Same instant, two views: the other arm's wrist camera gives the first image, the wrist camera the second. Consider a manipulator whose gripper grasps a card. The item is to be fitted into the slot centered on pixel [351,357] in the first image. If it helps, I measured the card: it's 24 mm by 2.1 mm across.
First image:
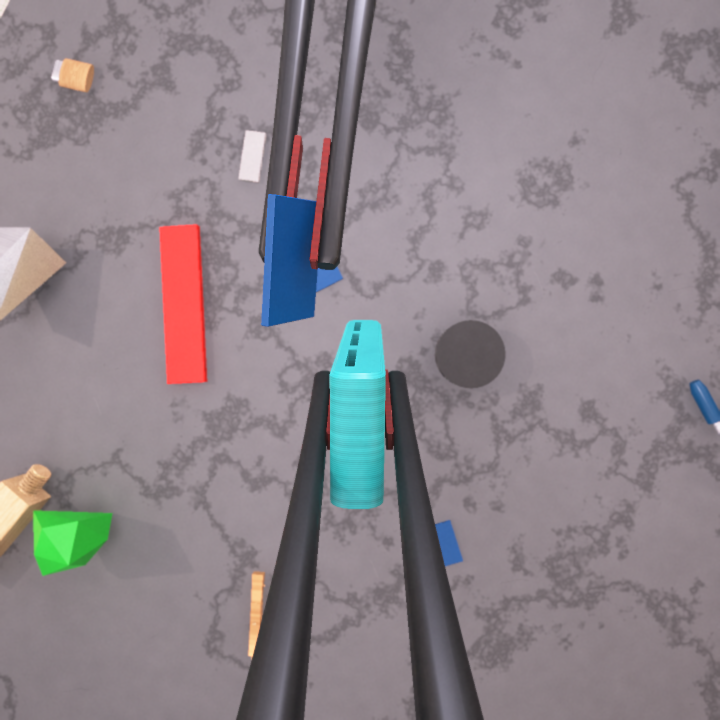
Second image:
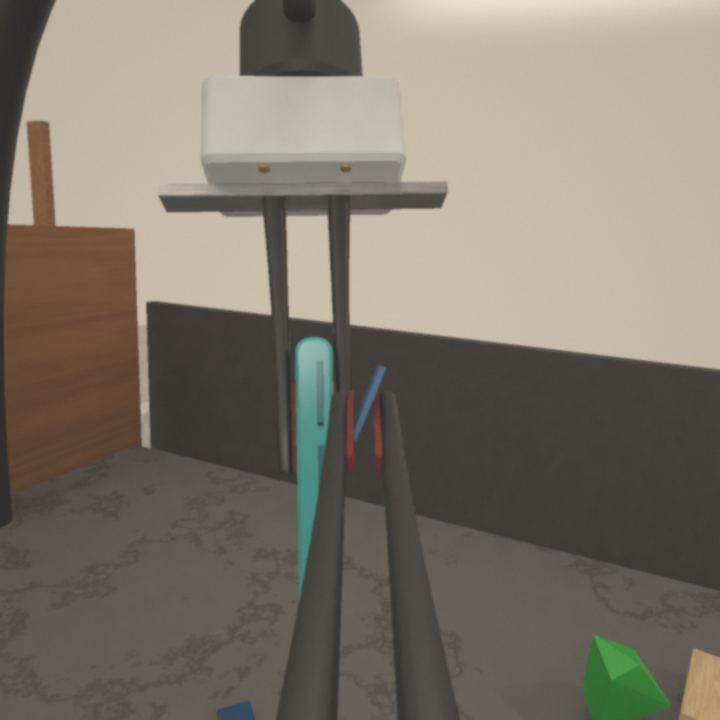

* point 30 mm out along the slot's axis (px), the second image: [321, 402]
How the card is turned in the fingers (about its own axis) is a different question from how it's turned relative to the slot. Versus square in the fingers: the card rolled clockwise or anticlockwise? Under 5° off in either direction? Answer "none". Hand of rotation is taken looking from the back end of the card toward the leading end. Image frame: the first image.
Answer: clockwise
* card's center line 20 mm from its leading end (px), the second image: [368, 400]
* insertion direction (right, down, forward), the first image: [-0.01, 0.98, 0.19]
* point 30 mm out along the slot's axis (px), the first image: [351, 244]
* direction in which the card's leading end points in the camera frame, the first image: [-0.09, 0.97, 0.22]
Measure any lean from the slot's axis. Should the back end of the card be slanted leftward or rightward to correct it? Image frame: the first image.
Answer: It should be slanted leftward.
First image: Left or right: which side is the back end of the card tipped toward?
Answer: Right
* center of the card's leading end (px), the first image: [289, 321]
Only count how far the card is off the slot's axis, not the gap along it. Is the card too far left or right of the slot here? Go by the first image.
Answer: left
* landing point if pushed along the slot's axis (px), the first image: [290, 356]
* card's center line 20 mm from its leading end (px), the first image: [294, 245]
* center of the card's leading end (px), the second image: [367, 396]
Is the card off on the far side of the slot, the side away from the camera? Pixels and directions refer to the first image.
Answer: Yes
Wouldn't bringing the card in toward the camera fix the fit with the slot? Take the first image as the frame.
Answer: Yes
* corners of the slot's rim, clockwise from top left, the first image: [348, 349], [357, 349], [354, 366], [344, 366]
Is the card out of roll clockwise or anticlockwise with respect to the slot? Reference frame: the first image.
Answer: clockwise
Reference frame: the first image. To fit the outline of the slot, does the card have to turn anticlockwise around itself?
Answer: yes
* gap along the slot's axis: 10 mm
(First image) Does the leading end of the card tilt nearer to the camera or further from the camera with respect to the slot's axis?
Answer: further
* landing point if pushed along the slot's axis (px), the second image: [365, 394]
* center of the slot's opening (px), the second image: [320, 393]
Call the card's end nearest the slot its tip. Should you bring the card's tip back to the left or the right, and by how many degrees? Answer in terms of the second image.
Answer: The left, 5°
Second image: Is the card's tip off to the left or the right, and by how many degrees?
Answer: The right, 5°
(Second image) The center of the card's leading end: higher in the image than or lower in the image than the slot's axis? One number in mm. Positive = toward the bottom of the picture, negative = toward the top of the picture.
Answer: 0
